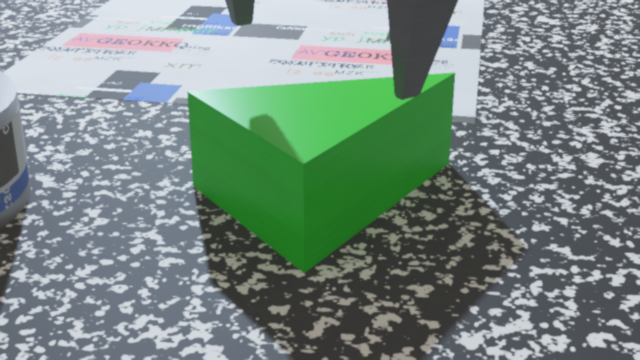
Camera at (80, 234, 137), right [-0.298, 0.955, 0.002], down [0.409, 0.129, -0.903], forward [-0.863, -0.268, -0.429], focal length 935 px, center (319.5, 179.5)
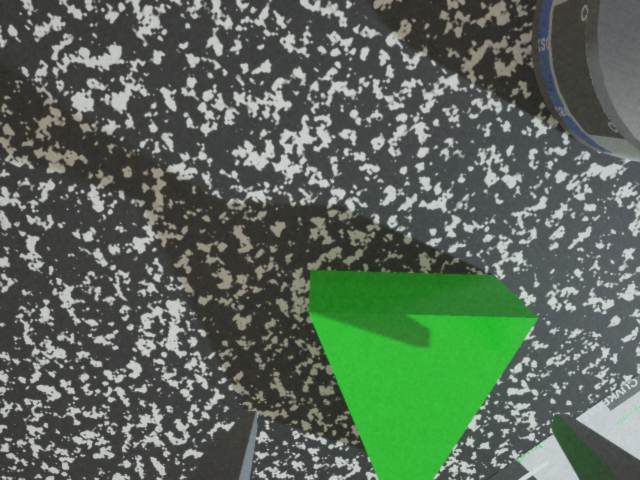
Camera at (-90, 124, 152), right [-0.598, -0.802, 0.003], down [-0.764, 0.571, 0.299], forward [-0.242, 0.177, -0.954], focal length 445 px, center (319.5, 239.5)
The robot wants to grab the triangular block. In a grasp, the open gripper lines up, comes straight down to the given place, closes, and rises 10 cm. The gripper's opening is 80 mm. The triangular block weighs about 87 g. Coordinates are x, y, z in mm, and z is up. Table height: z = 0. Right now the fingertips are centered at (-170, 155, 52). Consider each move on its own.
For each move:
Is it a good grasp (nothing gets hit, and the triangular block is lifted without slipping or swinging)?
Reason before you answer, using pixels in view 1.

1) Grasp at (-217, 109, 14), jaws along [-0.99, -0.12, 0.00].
Open fingertips: (203, 149) and (261, 72)
Their height above the table: 14 mm
Way in: a finger hits the triangular block at (205, 96).
Answer: No.

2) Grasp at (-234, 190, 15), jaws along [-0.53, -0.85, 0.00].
Open fingertips: (385, 85) and (555, 147)
Their height above the table: 15 mm
Way in: clear.
Between the pads: nothing. They close 7 mm to the side of it.
Answer: No.

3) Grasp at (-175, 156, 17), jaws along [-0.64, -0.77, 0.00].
Open fingertips: (260, 120) and (401, 210)
Their height above the table: 17 mm
Way in: clear.
The fingers overlap it by 17 mm from their tips.
Width at the pads: 50 mm
Once gripped, the pads press on it about 20° from head-on.
Weight: about 87 g
Center of mass: (318, 155), 2 mm horizontally from the middle of where it's gripped
The pads can hold that.
Answer: Yes.
